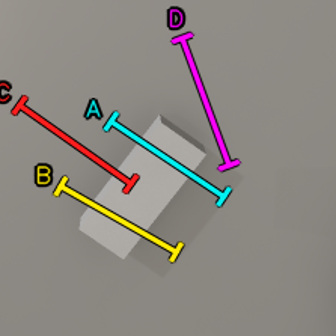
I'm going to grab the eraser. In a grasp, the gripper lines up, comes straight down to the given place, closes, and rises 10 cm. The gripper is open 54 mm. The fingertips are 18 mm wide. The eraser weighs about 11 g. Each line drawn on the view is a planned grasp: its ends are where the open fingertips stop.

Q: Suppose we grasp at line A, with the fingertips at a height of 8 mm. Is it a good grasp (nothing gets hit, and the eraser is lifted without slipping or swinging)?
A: Yes.
